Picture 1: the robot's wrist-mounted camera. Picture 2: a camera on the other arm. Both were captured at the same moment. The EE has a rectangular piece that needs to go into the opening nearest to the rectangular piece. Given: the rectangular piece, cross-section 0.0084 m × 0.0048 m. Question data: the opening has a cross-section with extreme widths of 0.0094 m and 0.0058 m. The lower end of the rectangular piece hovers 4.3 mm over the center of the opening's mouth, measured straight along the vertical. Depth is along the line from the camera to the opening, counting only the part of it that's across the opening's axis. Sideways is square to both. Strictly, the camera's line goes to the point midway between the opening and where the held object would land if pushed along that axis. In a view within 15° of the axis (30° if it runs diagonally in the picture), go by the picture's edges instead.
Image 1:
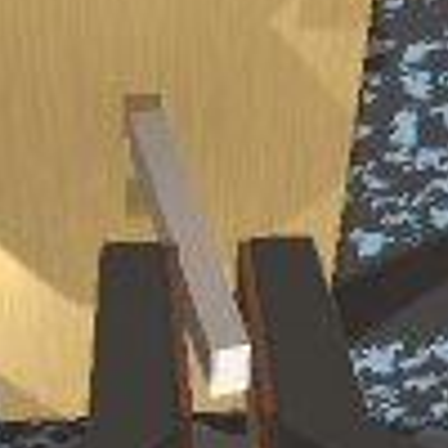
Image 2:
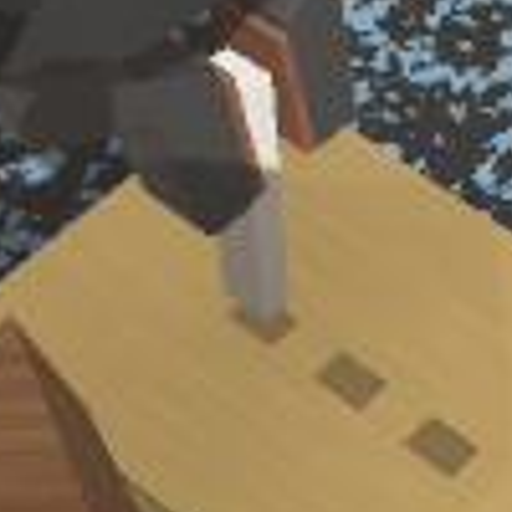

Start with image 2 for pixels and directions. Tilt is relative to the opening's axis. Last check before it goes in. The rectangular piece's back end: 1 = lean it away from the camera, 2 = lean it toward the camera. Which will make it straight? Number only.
2
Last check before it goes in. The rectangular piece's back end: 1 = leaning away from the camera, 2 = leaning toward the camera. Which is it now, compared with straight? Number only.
1
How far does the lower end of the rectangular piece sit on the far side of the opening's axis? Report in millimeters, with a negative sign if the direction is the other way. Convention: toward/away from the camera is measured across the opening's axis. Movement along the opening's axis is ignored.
0.7
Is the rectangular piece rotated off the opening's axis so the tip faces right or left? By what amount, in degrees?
left, 8°
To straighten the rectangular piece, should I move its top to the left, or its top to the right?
Top to the left
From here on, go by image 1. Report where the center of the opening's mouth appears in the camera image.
(142, 116)
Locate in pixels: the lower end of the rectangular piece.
(145, 133)
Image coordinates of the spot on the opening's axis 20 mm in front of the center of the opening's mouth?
(149, 216)
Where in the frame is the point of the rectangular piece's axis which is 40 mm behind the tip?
(222, 350)
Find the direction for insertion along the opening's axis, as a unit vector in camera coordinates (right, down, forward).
[-0.04, -0.60, 0.80]
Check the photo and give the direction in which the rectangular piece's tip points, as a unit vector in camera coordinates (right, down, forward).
[-0.22, -0.56, 0.80]
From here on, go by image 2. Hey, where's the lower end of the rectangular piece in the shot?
(256, 297)
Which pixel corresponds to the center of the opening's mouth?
(263, 318)
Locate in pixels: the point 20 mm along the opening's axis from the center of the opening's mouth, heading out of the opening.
(237, 236)
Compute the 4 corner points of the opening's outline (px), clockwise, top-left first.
(225, 315), (255, 289), (300, 320), (270, 348)
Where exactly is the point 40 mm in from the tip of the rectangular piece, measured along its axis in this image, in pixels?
(237, 86)
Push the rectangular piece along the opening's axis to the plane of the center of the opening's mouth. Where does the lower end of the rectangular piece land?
(262, 314)
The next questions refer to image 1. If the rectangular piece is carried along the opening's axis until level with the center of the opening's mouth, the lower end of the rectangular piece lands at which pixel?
(144, 113)
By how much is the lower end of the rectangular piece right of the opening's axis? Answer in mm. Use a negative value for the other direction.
0.4
